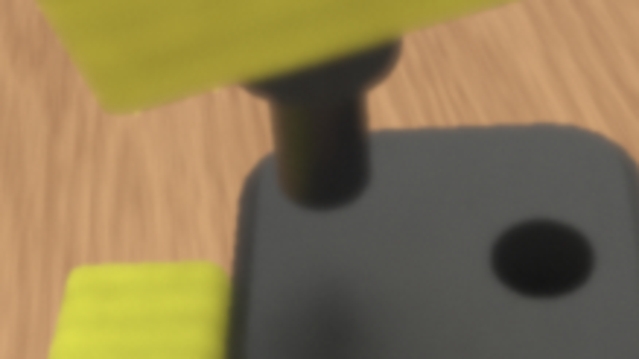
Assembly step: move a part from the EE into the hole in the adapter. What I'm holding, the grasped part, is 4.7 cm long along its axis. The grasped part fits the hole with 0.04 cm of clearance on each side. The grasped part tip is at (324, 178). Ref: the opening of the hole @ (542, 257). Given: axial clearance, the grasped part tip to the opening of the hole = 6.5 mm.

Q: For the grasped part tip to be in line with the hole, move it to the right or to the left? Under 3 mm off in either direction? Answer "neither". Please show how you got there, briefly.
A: Tip at (324, 178), hole at (542, 257)
Gap along the axis ≈ 6.5 mm
Pushed straight in, it lands at (332, 249)
Its miss has a component of 209.1 px to the left
Scale that way ≈ 15.69 px/mm
Offset = 209.1 / 15.69 = 13.3 mm
Final answer: Right
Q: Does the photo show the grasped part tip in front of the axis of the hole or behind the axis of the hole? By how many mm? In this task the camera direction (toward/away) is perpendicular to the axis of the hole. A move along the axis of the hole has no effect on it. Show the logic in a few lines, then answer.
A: Tip at (324, 178), hole at (542, 257)
Gap along the axis ≈ 6.5 mm
Pushed straight in, it lands at (332, 249)
Its miss has a component of 17.1 px away from the viewer
Scale that way ≈ 11.93 px/mm
Offset = 17.1 / 11.93 = 1.4 mm
Final answer: Behind, 1.4 mm
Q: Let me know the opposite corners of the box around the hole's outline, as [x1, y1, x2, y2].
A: [490, 219, 594, 298]
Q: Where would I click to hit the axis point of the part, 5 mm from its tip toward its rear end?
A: (319, 119)
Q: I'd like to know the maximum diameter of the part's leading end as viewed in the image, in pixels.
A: 94 px
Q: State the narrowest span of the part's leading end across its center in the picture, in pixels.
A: 67 px
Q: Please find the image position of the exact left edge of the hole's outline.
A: (490, 259)
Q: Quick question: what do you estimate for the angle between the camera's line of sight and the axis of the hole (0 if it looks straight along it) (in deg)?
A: 41°
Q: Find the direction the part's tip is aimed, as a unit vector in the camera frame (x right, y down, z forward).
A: [0.02, 0.76, 0.65]
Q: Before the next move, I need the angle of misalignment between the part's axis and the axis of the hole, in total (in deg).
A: 1°
